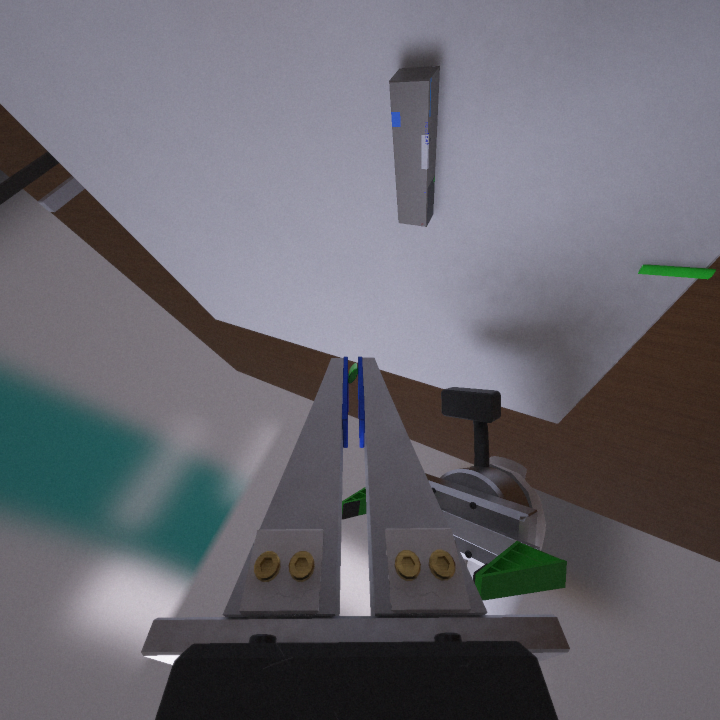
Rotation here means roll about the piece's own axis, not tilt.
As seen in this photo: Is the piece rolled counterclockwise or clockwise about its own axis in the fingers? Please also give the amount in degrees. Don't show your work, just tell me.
Clockwise, 29°
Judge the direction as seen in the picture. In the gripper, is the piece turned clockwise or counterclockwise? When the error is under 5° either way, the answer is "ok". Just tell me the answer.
Clockwise
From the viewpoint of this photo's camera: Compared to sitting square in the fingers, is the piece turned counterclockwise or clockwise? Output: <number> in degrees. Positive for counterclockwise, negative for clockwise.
-29
